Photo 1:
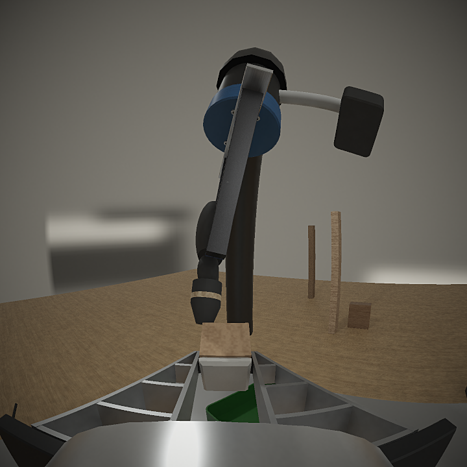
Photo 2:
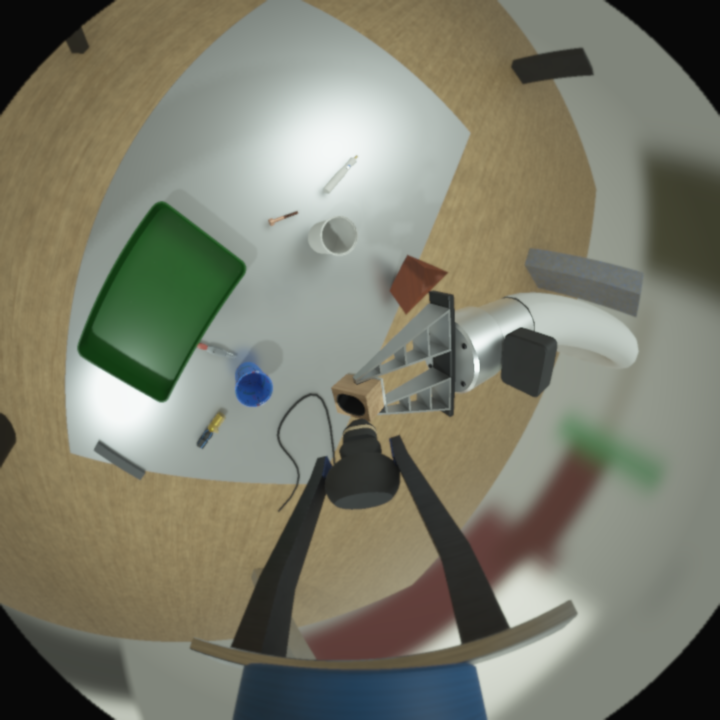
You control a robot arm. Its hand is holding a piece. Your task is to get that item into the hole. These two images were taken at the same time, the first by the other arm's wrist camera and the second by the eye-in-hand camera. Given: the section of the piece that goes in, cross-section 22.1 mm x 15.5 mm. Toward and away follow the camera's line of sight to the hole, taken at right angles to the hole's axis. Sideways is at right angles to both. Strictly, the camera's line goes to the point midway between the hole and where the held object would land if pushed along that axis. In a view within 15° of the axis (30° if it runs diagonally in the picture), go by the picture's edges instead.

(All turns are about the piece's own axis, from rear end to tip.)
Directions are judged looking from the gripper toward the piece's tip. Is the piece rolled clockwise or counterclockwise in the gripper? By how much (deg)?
Clockwise, 8 degrees
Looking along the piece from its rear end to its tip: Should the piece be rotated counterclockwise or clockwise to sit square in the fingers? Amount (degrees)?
Counterclockwise, 8 degrees
